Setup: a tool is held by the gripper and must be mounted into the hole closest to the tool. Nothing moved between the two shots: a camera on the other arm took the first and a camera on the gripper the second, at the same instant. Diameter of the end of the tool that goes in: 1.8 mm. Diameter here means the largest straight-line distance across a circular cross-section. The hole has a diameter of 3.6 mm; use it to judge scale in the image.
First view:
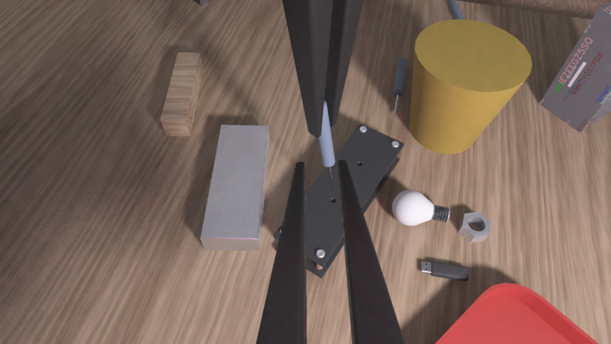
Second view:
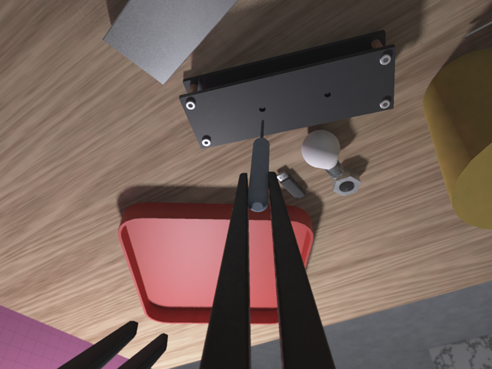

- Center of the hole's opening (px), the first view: (333, 200)
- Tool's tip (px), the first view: (333, 189)
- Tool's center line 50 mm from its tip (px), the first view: (324, 139)
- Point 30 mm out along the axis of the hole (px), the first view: (335, 175)
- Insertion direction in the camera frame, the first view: [-0.01, 0.59, 0.81]
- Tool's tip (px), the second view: (263, 119)
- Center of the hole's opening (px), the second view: (262, 109)
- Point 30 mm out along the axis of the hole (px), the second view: (264, 139)
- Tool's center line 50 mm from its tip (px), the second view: (259, 166)
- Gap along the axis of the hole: 12.5 mm
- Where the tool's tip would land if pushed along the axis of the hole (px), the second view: (262, 107)
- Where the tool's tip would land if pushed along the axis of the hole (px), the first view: (332, 199)
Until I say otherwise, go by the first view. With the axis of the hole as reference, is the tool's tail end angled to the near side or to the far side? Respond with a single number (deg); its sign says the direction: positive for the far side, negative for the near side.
2
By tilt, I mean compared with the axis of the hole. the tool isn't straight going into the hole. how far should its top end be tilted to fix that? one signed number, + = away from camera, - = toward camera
-2°
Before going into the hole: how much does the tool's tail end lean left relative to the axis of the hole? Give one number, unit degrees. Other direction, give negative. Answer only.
9
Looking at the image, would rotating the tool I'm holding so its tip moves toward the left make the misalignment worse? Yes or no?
No
